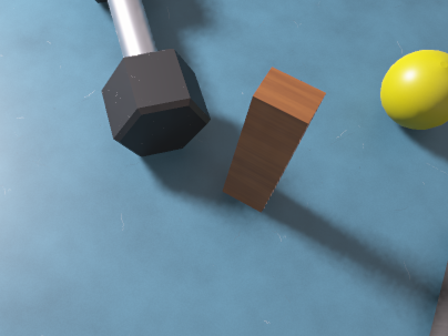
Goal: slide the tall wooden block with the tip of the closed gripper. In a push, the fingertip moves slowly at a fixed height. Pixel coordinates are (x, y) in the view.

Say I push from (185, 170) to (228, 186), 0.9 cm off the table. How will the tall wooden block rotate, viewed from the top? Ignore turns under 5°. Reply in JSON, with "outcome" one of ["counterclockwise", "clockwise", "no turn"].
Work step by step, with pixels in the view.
In the view, it goes mostly right.
The center of mass is at (265, 150). Projected to the push's height, it's at (251, 183).
The push's line passes below the center of mass.
Pushing right, below the center of mass, turns it counterclockwise.
Answer: {"outcome": "counterclockwise"}
